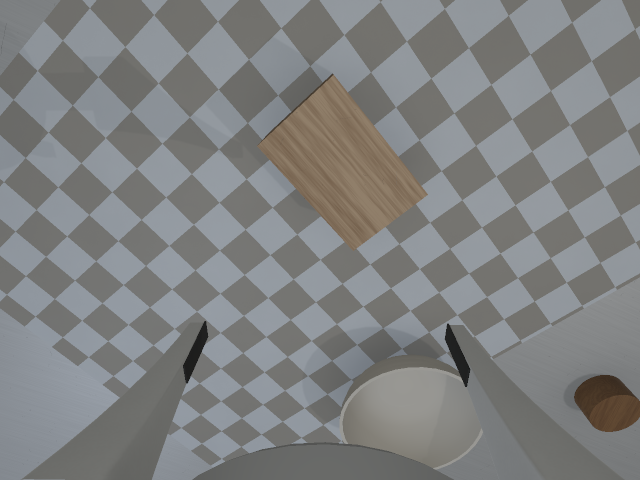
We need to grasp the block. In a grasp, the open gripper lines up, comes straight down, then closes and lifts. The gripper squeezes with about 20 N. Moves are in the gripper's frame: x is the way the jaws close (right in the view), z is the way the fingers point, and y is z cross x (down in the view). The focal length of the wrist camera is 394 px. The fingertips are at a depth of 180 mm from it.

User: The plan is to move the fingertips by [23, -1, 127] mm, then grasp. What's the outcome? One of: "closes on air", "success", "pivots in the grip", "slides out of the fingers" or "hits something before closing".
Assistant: slides out of the fingers

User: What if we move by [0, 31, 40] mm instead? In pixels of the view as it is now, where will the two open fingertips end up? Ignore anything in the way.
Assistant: [232, 330] and [419, 332]

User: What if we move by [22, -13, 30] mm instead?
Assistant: [262, 274] and [475, 275]

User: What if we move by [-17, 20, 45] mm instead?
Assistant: [203, 310] and [390, 312]

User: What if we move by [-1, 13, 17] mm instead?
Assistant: [216, 330] and [430, 332]

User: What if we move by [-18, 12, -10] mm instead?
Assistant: [164, 364] and [408, 366]

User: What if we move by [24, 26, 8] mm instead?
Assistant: [264, 362] and [481, 364]

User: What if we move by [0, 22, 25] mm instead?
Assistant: [225, 334] and [428, 336]

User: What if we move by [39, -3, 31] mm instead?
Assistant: [297, 288] and [505, 290]
